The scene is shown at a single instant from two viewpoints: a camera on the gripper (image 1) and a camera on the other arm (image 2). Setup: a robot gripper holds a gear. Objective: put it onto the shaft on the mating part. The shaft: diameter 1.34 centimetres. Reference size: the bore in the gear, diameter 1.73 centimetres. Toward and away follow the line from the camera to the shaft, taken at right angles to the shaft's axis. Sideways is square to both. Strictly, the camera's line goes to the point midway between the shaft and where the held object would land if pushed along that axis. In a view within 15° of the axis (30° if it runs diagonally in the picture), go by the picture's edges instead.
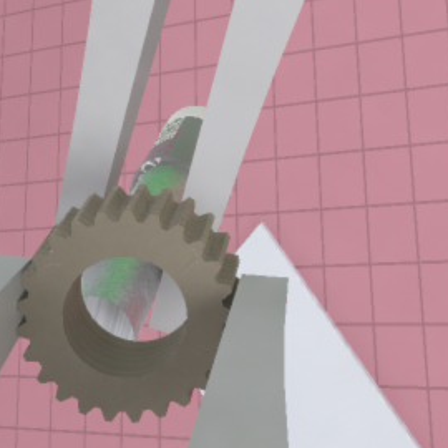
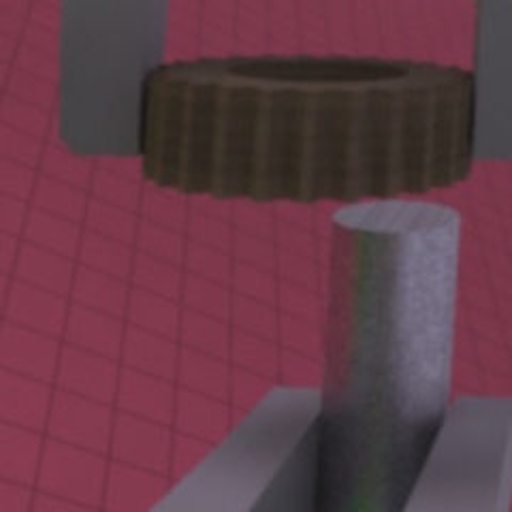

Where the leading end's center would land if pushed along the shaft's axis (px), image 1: (150, 263)

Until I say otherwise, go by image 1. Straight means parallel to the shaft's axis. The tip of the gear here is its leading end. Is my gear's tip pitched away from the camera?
No.

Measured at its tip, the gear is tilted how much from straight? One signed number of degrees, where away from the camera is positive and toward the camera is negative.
-2°
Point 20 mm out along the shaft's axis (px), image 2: (407, 28)
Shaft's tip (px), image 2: (396, 215)
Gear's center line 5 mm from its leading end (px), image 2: (314, 117)
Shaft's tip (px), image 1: (90, 338)
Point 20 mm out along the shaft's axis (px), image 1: (52, 411)
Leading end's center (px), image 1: (139, 284)
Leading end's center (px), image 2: (311, 170)
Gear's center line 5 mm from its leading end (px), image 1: (132, 301)
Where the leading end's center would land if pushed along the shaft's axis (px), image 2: (306, 248)

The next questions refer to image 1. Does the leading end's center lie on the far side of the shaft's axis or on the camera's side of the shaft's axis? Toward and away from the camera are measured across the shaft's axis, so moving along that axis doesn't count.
Camera's side
